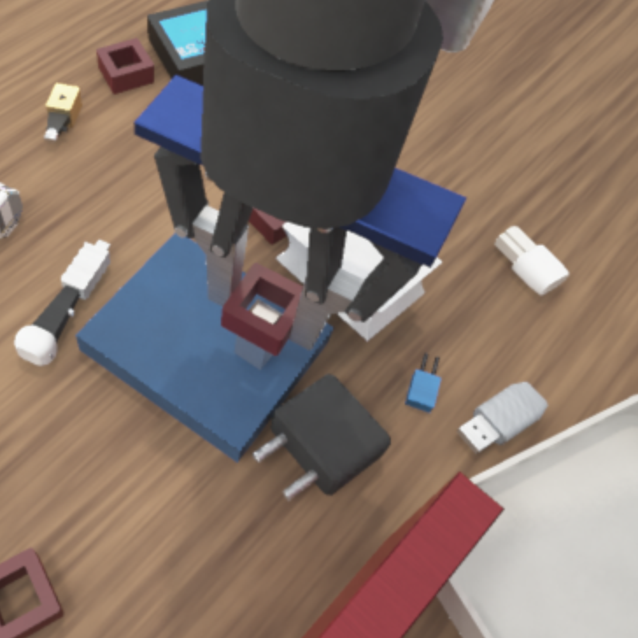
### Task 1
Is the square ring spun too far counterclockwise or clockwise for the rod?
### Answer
Counterclockwise
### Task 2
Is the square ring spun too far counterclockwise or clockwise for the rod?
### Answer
Counterclockwise
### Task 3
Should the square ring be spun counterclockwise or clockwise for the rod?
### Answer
Clockwise
